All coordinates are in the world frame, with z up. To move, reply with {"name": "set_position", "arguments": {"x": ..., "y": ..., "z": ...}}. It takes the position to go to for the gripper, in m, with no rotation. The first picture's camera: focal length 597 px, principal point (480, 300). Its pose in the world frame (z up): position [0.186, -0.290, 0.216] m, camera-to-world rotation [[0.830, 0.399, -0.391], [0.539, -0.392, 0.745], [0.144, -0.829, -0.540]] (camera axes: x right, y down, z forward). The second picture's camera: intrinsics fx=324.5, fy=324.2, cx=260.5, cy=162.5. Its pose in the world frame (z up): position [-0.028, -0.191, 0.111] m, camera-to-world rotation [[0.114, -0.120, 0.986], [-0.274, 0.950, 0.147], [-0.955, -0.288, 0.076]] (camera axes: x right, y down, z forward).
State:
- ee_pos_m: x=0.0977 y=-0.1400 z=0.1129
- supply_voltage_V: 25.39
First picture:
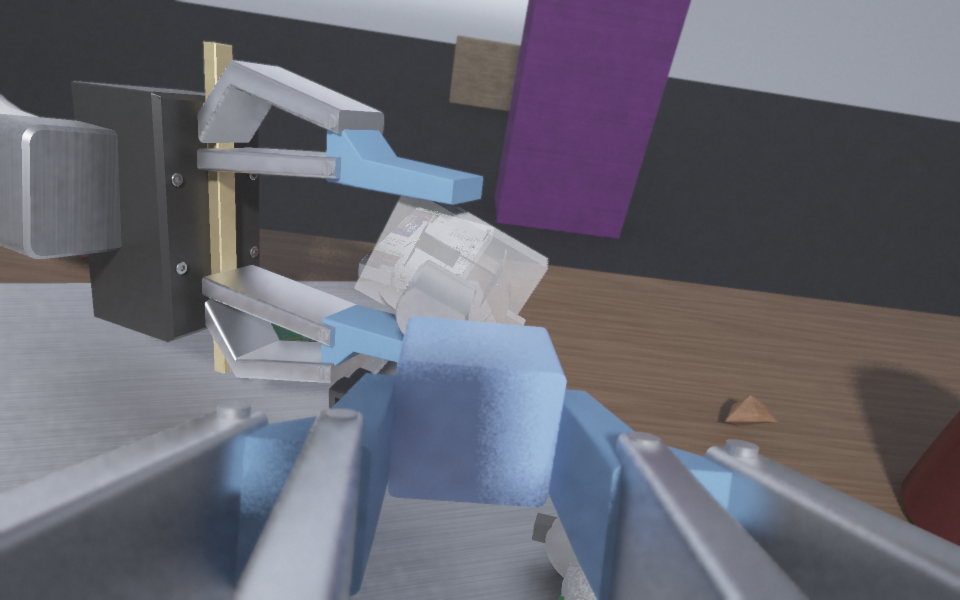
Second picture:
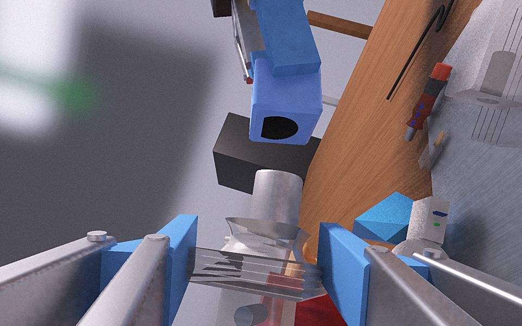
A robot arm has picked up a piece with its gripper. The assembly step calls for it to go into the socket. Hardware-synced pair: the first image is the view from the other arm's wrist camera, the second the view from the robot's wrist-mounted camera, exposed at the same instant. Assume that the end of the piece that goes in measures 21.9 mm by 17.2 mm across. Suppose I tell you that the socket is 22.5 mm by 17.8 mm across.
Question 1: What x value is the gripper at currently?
0.0977 m

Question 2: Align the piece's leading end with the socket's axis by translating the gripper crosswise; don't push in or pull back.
{"name": "set_position", "arguments": {"x": 0.1081, "y": -0.1333, "z": 0.1130}}
